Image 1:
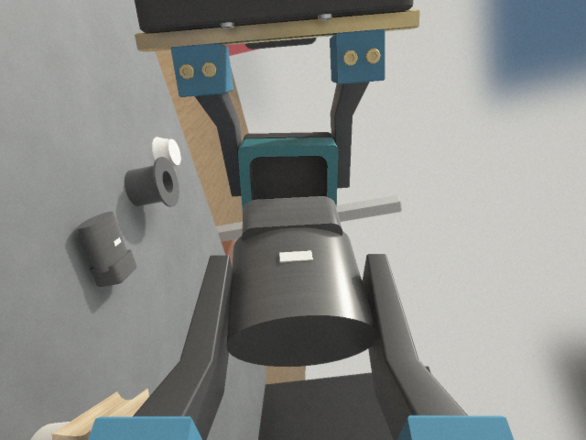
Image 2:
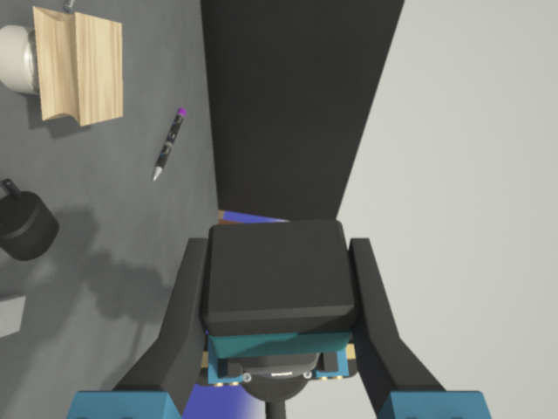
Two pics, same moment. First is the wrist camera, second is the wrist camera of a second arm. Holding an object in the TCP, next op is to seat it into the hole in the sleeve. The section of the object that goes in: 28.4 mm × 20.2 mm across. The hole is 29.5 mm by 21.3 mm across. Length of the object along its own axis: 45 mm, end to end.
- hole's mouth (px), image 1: [288, 183]
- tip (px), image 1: [289, 223]
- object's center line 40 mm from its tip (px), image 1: [300, 323]
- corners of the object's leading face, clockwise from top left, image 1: [244, 200], [332, 195], [330, 243], [249, 248]
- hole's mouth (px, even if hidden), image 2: [278, 306]
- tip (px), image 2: [277, 338]
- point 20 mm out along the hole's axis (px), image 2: [278, 334]
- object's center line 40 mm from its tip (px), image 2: [281, 355]
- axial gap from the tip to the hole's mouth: 29.8 mm
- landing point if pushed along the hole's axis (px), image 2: [277, 297]
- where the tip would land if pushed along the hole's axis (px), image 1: [289, 190]
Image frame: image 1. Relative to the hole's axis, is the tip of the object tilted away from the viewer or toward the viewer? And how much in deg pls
toward, 12°
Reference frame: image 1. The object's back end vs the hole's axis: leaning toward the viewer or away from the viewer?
away
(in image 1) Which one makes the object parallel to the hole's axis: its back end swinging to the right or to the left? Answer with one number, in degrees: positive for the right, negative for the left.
-3
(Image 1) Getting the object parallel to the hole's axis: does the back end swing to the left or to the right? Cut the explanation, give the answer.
left
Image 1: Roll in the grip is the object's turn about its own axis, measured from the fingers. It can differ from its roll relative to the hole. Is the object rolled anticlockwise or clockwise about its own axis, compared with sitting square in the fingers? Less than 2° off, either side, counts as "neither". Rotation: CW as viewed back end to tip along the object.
neither
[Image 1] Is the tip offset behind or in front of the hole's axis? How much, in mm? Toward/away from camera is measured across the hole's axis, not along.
behind, 2.9 mm
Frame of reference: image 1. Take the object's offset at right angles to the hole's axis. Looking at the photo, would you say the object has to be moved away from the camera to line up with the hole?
No
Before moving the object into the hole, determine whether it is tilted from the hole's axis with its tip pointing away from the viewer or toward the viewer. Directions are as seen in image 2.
toward
